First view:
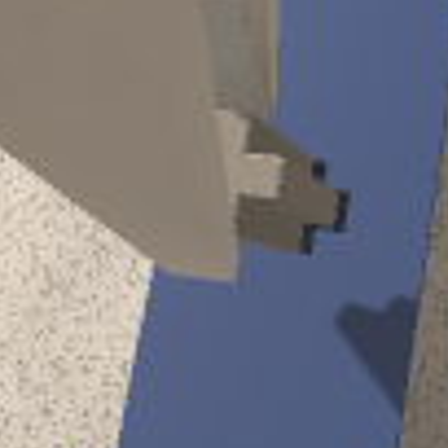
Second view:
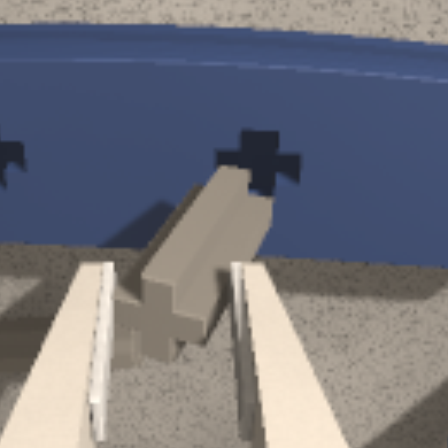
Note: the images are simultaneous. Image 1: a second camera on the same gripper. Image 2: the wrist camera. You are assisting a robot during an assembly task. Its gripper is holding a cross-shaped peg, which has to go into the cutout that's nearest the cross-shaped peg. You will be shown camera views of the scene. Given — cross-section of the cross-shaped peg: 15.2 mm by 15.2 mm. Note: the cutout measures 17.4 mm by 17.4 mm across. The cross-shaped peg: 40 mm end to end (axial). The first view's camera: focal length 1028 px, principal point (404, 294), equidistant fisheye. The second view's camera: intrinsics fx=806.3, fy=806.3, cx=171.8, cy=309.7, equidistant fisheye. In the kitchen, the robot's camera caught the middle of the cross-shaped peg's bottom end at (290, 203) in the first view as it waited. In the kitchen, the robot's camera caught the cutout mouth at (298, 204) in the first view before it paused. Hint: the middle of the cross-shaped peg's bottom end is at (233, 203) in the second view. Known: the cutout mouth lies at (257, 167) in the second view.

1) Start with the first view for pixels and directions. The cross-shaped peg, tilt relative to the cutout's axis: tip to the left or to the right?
right
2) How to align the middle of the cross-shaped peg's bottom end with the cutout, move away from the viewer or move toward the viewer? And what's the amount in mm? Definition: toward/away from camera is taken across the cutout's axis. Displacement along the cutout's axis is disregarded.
away, 4.3 mm
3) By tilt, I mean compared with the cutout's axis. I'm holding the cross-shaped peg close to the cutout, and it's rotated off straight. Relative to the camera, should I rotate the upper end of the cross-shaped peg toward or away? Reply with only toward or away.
away
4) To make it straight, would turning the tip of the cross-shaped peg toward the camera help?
Yes
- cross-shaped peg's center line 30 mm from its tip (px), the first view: (242, 181)
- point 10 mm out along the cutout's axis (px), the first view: (296, 184)
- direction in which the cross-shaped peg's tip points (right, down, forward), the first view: [0.10, 0.01, 0.99]
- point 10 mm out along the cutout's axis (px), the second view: (257, 196)
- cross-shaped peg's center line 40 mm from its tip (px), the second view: (156, 322)
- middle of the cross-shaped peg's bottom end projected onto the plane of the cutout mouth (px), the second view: (235, 165)
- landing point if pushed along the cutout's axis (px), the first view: (293, 228)
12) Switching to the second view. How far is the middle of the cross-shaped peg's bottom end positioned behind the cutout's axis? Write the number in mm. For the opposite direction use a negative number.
-0.2
